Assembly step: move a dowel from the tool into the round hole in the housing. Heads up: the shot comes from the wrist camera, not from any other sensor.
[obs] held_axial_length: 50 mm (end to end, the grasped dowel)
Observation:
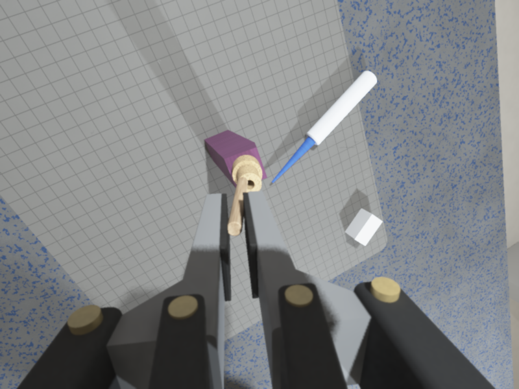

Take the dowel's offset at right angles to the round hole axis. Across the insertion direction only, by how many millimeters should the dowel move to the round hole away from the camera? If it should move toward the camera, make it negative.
+2.8 mm

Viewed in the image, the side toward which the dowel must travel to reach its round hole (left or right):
Right

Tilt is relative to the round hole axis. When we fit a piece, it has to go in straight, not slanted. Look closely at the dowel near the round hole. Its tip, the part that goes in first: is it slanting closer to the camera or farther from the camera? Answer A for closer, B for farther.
B

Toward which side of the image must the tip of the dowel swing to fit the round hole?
Left

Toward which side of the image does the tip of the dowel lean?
Right

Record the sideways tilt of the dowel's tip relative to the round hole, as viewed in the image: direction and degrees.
Right, 5°
